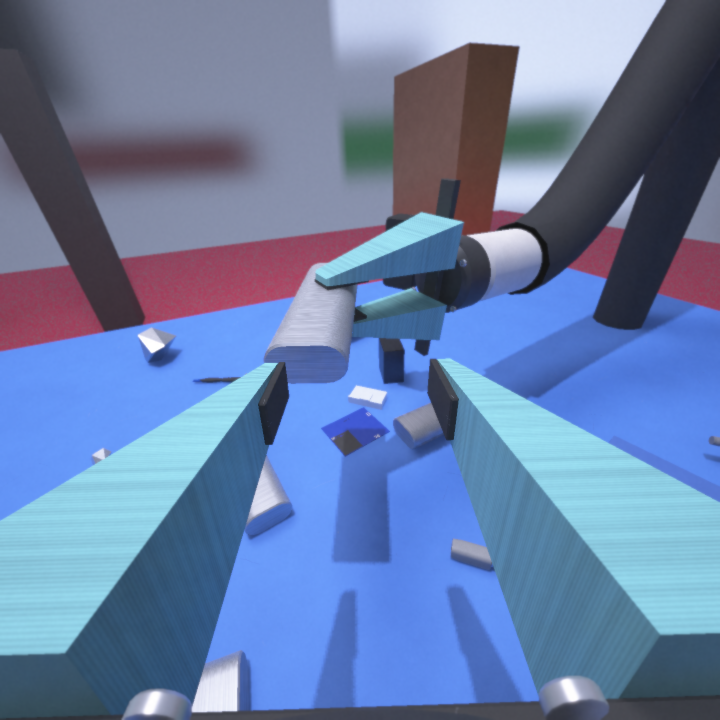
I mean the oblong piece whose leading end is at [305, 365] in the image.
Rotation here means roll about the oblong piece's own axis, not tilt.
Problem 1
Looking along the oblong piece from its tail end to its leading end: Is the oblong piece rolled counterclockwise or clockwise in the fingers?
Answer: clockwise
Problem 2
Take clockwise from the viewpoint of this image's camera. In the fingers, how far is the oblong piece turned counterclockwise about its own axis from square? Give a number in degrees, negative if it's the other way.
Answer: +5
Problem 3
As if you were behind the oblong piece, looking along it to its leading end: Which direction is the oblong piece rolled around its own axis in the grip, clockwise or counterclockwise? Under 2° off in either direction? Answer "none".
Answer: clockwise
